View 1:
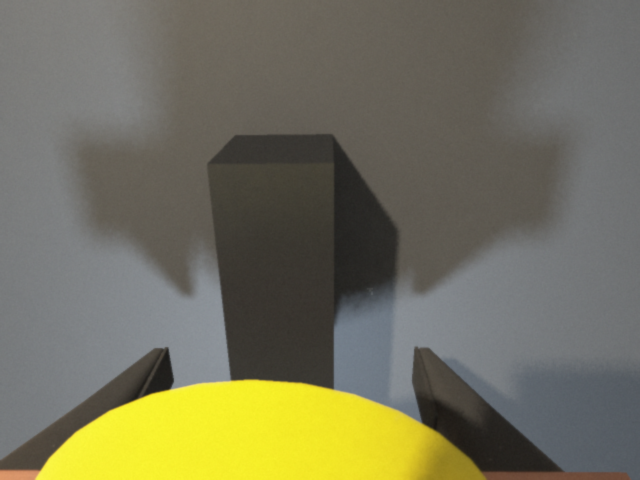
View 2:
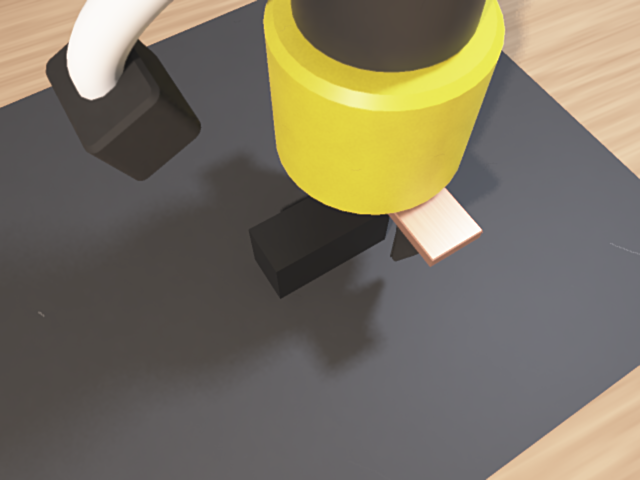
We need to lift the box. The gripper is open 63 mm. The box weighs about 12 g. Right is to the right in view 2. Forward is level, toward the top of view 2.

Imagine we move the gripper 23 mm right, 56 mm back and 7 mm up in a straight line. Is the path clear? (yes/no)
no
